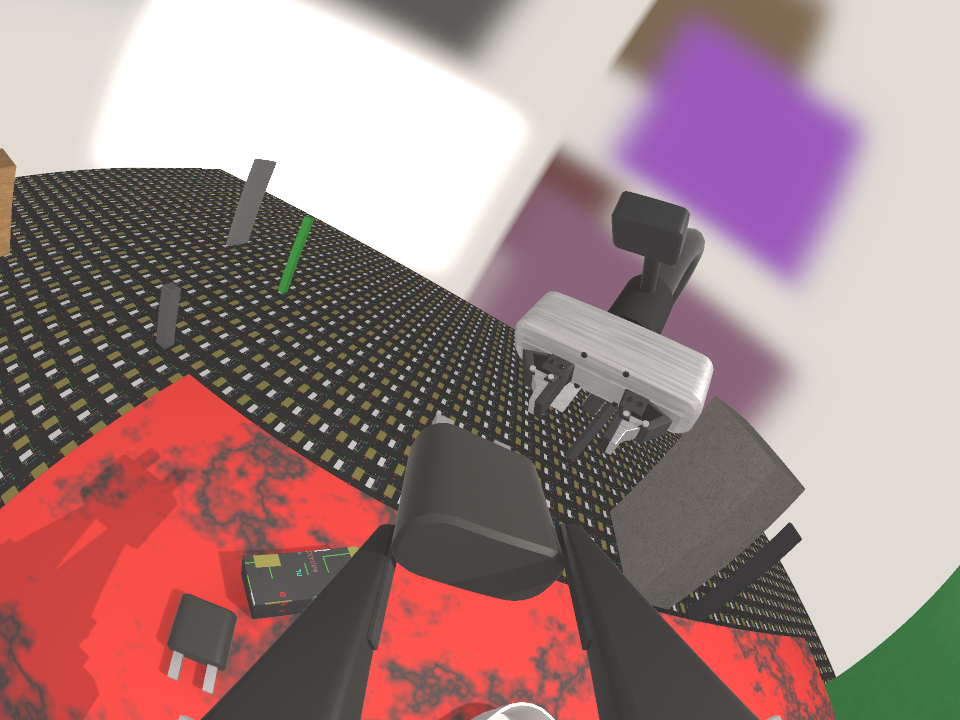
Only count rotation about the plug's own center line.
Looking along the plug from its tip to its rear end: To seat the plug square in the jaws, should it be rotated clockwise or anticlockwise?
Clockwise
